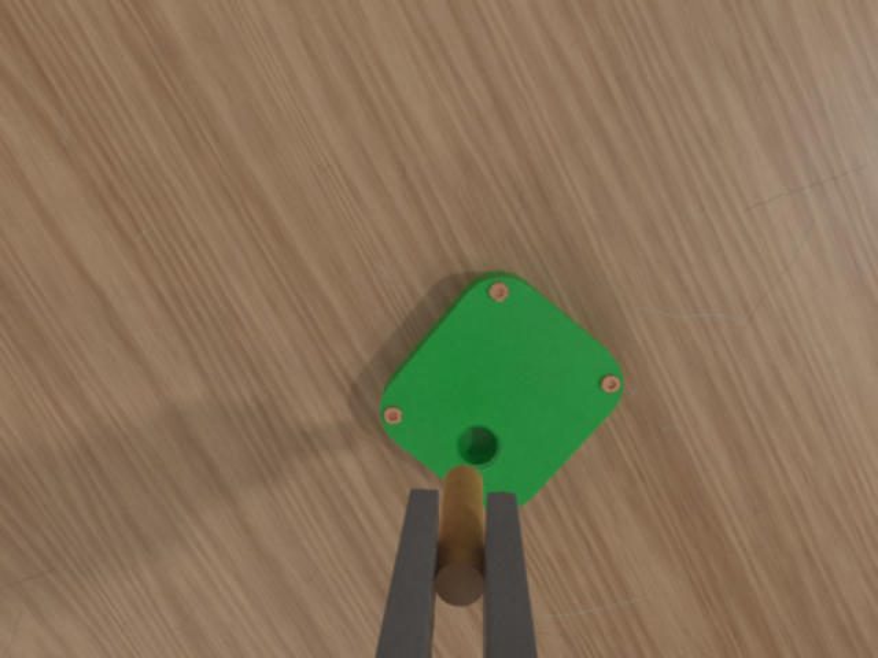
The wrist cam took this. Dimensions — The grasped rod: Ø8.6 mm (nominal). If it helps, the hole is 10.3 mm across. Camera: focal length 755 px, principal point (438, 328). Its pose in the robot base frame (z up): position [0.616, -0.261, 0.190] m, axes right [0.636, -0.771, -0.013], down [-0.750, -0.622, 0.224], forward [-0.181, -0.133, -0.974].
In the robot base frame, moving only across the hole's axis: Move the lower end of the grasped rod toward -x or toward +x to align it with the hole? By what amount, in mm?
+x, 1 mm

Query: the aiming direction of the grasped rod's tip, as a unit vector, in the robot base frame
[0.05, 0.00, -1.00]

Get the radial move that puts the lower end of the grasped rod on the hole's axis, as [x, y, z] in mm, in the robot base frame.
[1.5, -4.0, 0.0]

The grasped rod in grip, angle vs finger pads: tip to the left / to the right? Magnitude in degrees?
0.0°

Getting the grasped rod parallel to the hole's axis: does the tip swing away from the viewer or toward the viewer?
away

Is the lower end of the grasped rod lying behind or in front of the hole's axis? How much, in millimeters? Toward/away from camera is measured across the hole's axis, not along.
in front, 2 mm

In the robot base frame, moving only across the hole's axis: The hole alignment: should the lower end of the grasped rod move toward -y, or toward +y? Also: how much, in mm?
-y, 4 mm
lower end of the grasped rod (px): (463, 482)
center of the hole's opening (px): (477, 447)
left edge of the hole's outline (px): (457, 448)
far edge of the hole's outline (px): (478, 466)
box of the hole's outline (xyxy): [457, 428, 497, 466]
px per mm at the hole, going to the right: 4.0
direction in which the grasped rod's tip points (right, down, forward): [0.05, -0.26, 0.96]
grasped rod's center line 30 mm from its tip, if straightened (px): (466, 552)
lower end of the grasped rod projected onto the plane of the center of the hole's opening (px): (461, 441)
